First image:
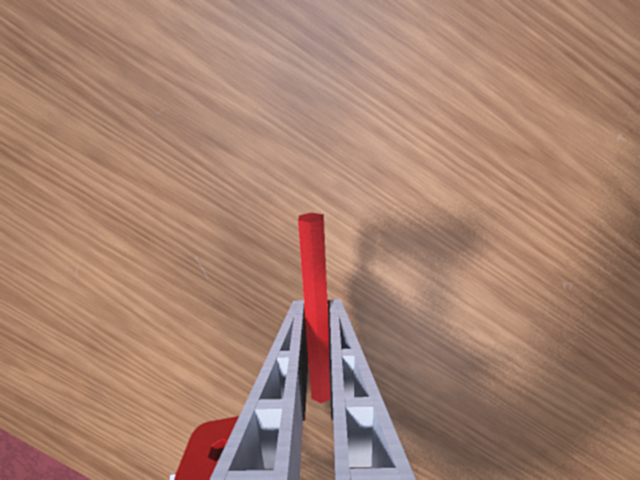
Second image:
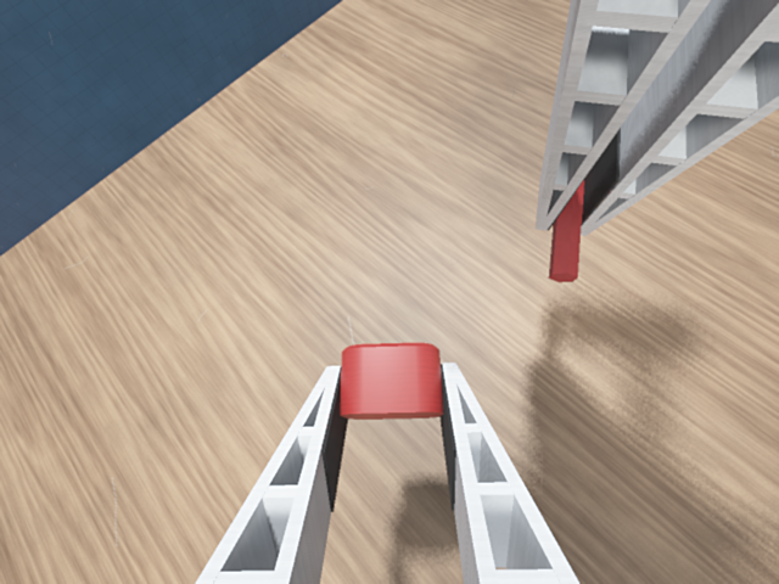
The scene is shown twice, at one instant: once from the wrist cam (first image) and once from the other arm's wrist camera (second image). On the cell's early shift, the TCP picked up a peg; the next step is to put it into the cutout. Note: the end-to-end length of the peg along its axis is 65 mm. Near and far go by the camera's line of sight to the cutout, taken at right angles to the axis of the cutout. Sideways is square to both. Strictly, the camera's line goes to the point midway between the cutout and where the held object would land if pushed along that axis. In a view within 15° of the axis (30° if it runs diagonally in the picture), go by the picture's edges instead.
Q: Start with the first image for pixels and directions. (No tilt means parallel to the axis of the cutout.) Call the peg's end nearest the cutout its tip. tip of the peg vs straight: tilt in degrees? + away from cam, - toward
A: +7°
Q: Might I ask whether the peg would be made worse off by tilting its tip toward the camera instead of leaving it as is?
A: No
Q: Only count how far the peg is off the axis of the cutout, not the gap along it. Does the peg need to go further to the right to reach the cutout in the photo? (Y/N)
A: N
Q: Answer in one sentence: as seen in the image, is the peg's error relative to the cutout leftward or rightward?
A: Its error is rightward.
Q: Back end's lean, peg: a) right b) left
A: a
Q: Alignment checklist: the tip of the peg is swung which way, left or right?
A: left
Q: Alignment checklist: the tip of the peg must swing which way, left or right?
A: right
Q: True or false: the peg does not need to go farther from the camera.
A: False
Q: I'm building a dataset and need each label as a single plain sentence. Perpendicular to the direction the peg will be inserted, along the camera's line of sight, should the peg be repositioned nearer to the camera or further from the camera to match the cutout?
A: It should be repositioned further from the camera.
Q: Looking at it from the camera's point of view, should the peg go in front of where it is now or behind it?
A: behind
